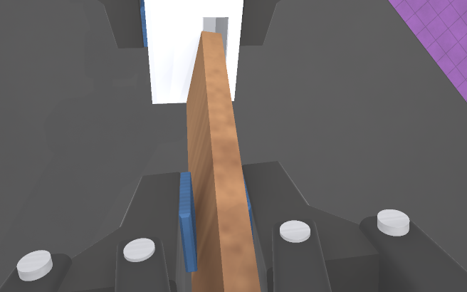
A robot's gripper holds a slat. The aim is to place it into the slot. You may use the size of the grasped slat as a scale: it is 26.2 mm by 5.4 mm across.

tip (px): (202, 69)
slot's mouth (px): (214, 58)
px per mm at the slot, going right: 3.5
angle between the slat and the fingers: 23°
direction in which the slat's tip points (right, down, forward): [-0.09, -0.63, 0.77]
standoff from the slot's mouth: 2 mm
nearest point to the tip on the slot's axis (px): (214, 62)
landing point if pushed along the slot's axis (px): (202, 66)
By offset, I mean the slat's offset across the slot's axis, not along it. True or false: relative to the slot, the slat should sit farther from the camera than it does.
False
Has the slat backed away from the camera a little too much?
Yes
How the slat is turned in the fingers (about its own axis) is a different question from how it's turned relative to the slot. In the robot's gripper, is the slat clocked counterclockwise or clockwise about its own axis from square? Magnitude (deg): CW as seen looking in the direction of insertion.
15° clockwise
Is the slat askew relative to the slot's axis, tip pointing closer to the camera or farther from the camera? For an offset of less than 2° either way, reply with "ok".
ok
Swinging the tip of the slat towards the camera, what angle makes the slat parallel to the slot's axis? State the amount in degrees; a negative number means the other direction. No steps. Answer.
+2
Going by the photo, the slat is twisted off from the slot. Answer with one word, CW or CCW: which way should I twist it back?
CCW
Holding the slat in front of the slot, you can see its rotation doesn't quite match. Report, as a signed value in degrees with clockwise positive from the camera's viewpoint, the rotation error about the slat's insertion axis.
+9 degrees
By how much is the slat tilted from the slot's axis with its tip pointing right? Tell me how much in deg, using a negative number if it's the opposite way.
+1
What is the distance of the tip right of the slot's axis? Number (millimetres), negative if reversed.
-4
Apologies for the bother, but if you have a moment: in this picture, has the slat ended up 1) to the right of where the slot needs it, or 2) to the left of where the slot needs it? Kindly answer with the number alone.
2
